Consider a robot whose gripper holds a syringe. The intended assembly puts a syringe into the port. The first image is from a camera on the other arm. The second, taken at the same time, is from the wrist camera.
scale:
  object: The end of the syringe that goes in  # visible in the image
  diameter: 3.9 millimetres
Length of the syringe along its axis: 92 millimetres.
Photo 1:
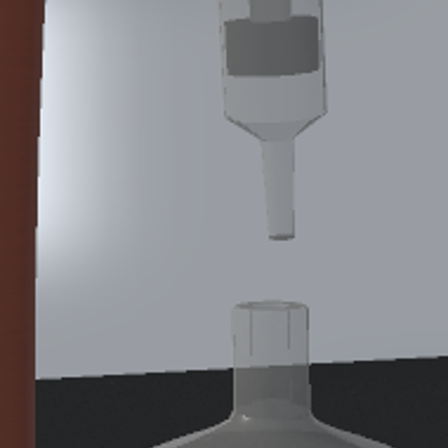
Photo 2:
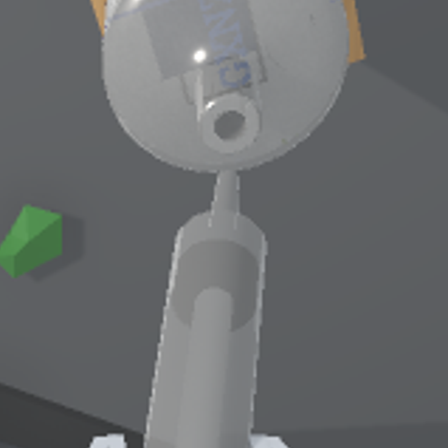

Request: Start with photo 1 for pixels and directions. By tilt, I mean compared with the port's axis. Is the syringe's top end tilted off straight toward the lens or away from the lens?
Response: Toward the lens, 9 degrees.

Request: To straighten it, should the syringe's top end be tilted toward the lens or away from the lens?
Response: Away from the lens, 9 degrees.

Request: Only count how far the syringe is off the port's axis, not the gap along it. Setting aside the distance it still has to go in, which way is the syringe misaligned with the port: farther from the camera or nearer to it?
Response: Nearer

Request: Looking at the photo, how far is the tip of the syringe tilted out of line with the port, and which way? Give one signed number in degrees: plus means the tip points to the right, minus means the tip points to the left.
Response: 2°

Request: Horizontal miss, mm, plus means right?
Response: 1.5 mm
